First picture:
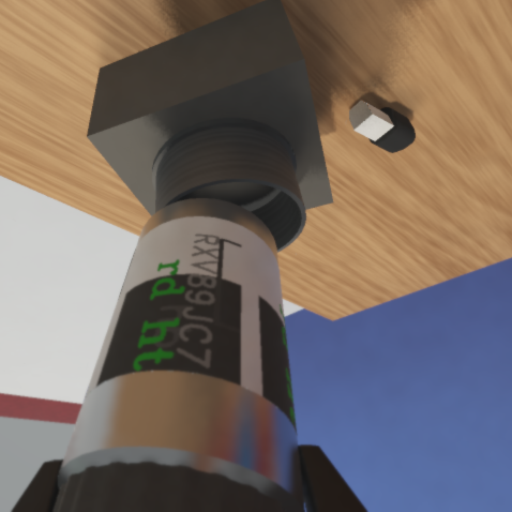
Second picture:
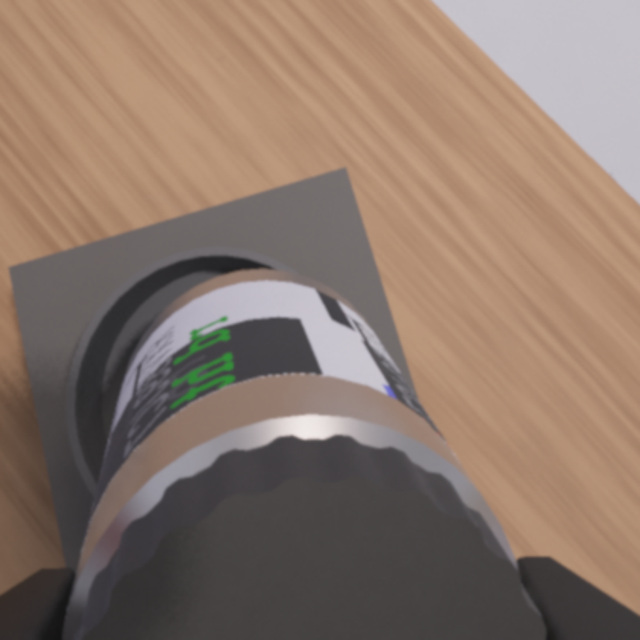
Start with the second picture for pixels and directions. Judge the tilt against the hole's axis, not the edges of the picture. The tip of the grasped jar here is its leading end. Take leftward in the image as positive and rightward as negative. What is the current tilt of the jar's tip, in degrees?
7°
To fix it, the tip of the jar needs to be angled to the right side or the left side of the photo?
It needs to be angled to the right side.
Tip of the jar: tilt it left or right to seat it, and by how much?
Right by 7°
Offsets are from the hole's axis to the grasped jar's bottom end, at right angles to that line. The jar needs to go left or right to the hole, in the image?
Left
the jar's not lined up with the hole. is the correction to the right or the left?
to the left
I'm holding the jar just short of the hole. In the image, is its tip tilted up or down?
Up
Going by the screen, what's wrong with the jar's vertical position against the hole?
It's low
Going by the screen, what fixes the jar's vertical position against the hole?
Bring it higher
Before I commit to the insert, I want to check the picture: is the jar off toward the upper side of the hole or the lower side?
It's off toward the lower side in the picture.
